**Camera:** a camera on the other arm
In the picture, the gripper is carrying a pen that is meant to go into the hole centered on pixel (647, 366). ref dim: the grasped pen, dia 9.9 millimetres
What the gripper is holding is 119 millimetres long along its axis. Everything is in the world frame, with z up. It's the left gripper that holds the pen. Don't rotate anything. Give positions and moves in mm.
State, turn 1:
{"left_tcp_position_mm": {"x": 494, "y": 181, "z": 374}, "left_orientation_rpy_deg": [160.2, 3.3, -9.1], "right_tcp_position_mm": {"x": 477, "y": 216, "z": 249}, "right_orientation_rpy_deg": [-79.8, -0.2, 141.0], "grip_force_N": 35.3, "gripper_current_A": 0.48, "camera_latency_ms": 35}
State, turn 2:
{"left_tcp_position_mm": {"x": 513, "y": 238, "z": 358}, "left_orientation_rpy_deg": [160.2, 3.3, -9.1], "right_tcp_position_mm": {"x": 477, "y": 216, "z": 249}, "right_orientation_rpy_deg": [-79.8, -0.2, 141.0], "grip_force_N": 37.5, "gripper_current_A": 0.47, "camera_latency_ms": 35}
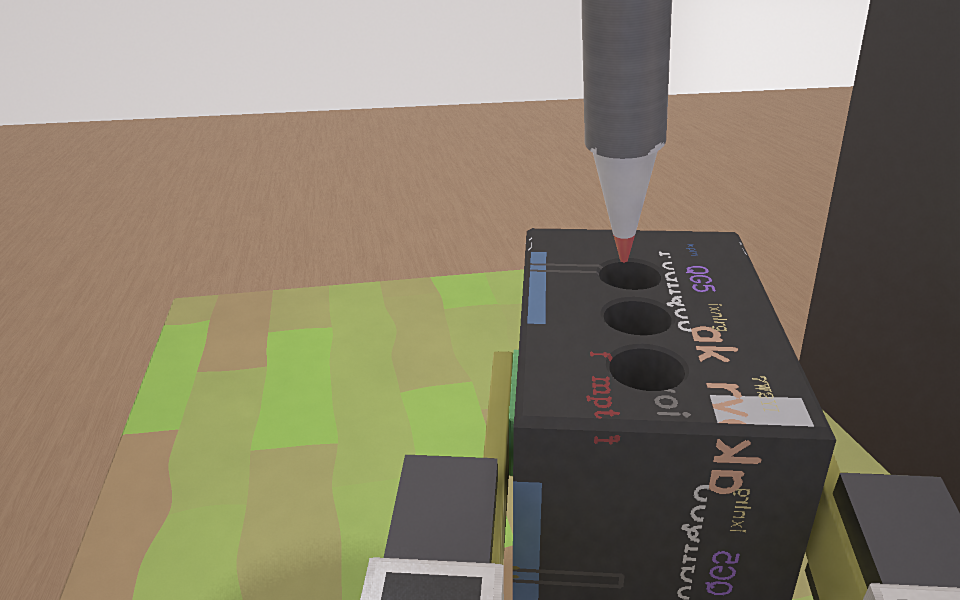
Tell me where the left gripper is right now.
{"x": 513, "y": 238, "z": 358}
